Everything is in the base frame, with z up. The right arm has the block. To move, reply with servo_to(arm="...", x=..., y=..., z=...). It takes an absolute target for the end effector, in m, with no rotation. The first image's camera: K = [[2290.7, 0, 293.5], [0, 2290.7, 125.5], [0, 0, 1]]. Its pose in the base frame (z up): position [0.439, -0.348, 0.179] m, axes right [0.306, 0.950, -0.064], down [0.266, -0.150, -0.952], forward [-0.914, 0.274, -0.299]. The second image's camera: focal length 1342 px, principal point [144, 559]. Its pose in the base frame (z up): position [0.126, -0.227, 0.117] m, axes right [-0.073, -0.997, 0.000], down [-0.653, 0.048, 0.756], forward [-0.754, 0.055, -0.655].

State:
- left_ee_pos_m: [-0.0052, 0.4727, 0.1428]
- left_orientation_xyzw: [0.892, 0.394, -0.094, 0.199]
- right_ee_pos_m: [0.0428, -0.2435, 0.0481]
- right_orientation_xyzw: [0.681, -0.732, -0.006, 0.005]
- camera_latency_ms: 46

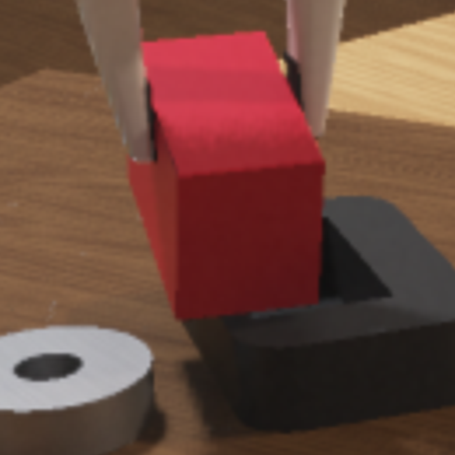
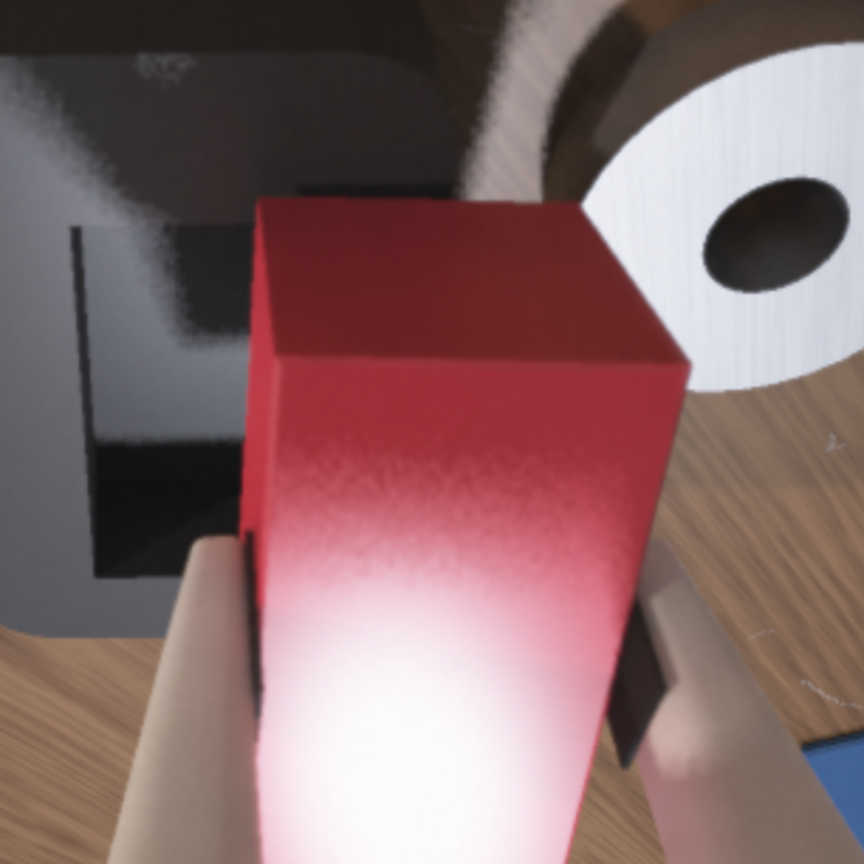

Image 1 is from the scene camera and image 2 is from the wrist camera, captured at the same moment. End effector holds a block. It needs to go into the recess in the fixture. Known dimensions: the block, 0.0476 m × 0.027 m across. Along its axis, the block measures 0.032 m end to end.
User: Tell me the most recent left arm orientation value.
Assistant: [0.892, 0.394, -0.094, 0.199]
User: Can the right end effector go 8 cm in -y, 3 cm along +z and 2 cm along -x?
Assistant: servo_to(arm="right", x=0.0228, y=-0.3235, z=0.0781)
